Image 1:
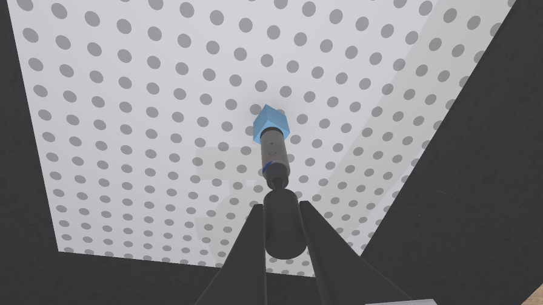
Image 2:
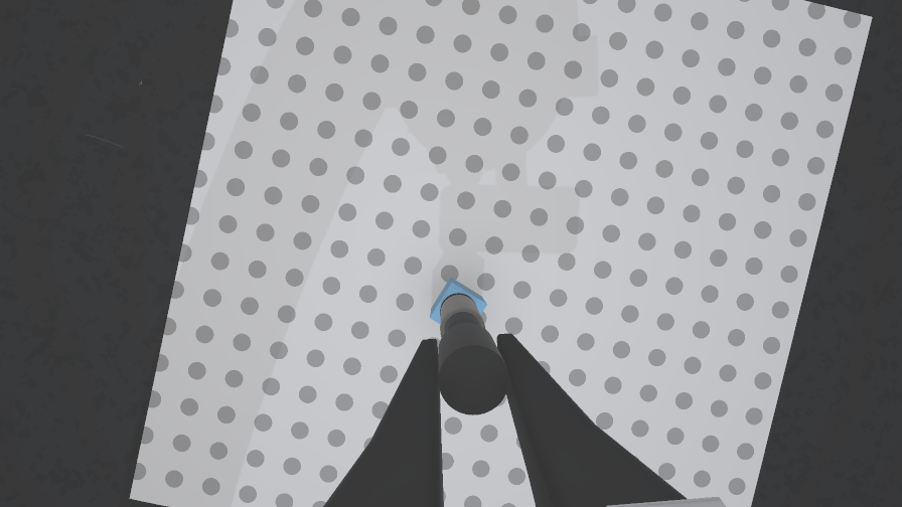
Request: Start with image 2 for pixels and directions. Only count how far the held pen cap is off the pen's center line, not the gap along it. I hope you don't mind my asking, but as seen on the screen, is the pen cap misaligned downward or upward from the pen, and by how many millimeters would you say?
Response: Downward, 1.0 mm

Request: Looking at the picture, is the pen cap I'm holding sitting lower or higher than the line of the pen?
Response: lower
